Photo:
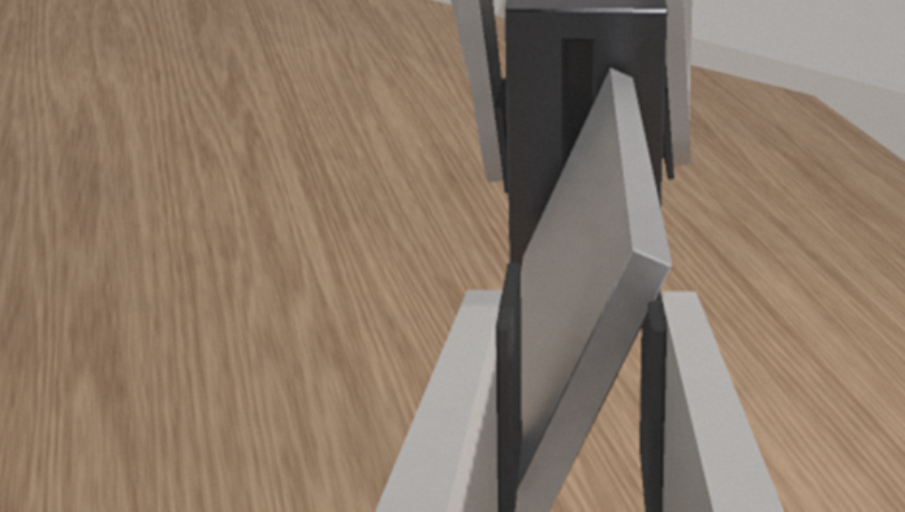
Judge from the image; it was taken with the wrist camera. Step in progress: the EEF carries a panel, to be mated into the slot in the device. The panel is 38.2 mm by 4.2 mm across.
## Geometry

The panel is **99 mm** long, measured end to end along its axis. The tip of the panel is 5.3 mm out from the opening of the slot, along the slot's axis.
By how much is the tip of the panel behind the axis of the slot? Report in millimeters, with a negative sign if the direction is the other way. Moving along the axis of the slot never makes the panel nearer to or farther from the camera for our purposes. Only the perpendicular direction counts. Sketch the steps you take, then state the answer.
Leading end at [576, 168], slot at [578, 144]
Gap along the axis ≈ 5.3 mm
Pushed straight in, it lands at [577, 157]
Its miss has a component of 13.0 px away from the viewer
Scale that way ≈ 5.05 px/mm
Offset = 13.0 / 5.05 = 2.6 mm
Final answer: 2.6
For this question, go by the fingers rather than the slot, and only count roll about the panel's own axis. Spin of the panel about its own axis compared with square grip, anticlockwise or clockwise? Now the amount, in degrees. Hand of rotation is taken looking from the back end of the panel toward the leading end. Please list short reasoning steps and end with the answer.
Across its leading end, its midline runs from [566, 163] to [587, 173]
Square in the fingers, that would run from [565, 168] to [588, 168]
So it's rolled about 24° clockwise
Final answer: Clockwise, 24°
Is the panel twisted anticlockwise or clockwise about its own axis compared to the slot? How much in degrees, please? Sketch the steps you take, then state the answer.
Across its leading end, its midline runs from [566, 163] to [587, 173]
Matched to the slot, that would run from [565, 168] to [588, 168]
So it's rolled about 24° clockwise
Final answer: Clockwise, 24°
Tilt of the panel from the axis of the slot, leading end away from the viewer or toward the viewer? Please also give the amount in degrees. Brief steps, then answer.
If it were straight, the panel would be seen about 23° from end-on
It's seen about 15° from end-on
Its back end leans 23 - 15 = 8° toward the viewer, so its leading end points away from the viewer
Final answer: Away, 8°
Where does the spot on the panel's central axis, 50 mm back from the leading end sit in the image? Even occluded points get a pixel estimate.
[574, 261]
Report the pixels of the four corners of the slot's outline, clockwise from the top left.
[564, 41], [592, 42], [591, 239], [564, 239]
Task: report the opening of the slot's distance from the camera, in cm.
21.8 cm
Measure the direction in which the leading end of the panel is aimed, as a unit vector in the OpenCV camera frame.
[0.02, -0.23, 0.97]
